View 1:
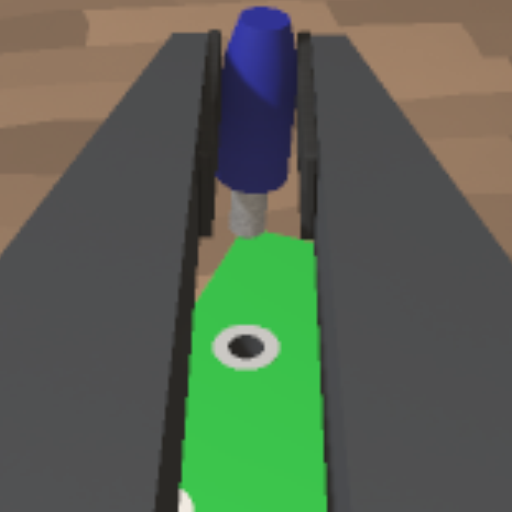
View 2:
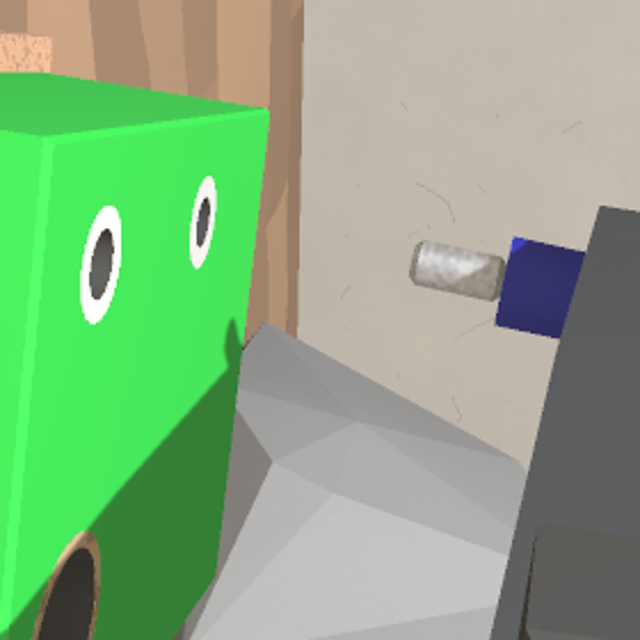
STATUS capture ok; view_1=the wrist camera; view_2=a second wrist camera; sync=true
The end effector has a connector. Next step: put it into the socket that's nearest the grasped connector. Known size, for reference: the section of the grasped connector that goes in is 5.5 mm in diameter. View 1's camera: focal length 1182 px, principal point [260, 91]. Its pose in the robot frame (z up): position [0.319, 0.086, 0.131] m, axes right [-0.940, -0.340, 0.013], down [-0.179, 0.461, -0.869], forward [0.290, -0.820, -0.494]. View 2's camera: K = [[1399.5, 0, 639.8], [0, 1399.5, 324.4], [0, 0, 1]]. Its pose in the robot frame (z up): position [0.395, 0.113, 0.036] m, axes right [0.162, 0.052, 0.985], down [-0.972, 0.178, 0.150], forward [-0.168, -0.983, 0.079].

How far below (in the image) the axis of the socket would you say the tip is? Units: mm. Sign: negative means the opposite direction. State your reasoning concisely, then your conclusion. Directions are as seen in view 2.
Tip at [412, 260], socket at [202, 222]
Gap along the axis ≈ 25.0 mm
Pushed straight in, it lands at [199, 227]
Its miss has a component of 6.2 px toward the bottom of the picture
Scale that way ≈ 8.51 px/mm
Offset = 6.2 / 8.51 = 0.7 mm
=> +0.7

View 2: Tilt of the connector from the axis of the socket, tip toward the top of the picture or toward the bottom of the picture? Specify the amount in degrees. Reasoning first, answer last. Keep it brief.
Tip at [412, 260]
10 mm back along its center line: [495, 279]
If it were straight, that would be at [496, 273]
The difference has a component of 5.2 px toward the bottom of the picture
At about 8.4 px/mm, that's 5.2 / 8.4 = 0.6 mm
Its back end leans asin(0.6 / 10) = 3° that way, so its tip points toward the top of the picture
=> Up, 3 degrees

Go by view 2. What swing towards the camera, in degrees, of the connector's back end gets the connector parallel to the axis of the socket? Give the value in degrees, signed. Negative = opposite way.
+1

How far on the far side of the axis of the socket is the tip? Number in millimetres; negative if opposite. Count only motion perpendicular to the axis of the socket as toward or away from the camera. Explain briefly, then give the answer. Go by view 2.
View 2: tip at [412, 260], socket at [202, 222]
View 1: tip at [246, 231], socket at [246, 346]
Let g be the gap along the axis, d the offset away from view 2's camera, and s the offset downward in view 2
s ≈ 0.7 mm
In view 2 it looks 24.0 mm out along the axis: 0.97 g + 0.23 d = 24.0
In view 1 it looks -0.1 mm across the axis (right is positive): 0.48 d + 0.88 s = -0.1
Solving: g = 25.1 mm, d = -1.5 mm
=> -1.5

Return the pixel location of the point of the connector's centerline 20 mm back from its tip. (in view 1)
[256, 122]

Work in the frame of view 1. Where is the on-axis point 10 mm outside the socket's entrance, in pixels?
[246, 300]

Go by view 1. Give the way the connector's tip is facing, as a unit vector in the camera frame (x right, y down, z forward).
[-0.07, 0.86, 0.51]

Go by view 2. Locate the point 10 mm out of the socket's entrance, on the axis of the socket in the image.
[288, 235]

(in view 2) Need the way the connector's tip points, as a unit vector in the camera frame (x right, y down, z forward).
[-0.97, -0.21, -0.09]

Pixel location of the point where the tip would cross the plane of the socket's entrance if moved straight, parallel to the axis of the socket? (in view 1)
[245, 353]

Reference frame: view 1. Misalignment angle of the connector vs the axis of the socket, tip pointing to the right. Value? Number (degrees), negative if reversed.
-3

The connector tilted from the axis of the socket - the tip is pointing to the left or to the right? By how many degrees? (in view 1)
Left, 3 degrees
